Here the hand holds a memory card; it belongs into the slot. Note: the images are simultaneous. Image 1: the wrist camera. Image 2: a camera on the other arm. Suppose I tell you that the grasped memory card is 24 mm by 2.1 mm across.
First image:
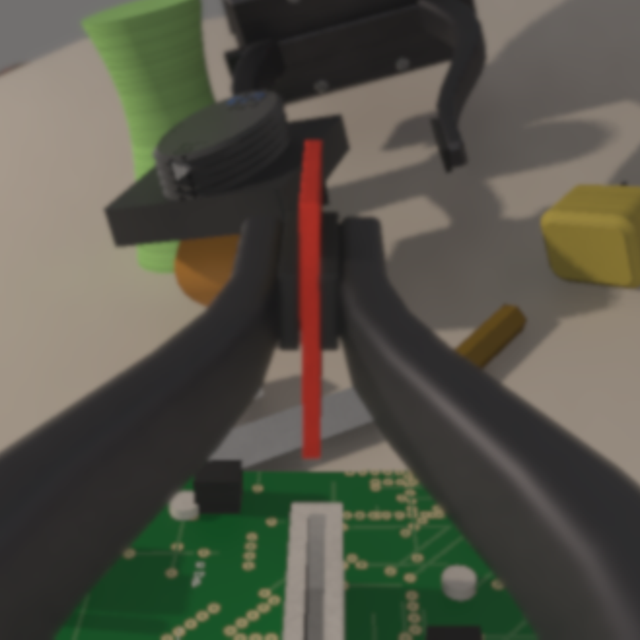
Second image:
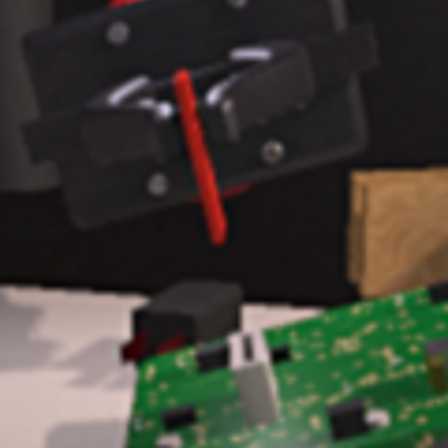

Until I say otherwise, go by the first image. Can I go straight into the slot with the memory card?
Yes. It's lined up and straight, so slide it straight in.

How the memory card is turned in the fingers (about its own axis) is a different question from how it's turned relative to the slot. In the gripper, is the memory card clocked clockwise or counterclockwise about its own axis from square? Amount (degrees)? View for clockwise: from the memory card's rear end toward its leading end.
0 degrees

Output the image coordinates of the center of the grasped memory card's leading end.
(313, 403)

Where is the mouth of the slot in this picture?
(315, 573)

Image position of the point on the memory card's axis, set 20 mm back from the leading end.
(312, 260)

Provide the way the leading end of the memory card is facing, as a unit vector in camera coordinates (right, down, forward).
[0.00, 0.98, 0.22]

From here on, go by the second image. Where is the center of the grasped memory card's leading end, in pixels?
(219, 233)

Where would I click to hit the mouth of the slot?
(247, 347)

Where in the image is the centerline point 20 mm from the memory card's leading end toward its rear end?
(195, 136)

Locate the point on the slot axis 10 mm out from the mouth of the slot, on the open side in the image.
(236, 303)

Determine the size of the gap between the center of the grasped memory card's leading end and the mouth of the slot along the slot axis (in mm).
26

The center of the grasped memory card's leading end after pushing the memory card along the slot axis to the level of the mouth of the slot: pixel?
(247, 347)

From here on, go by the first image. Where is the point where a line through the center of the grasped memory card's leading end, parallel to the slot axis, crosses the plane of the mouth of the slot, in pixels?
(315, 573)
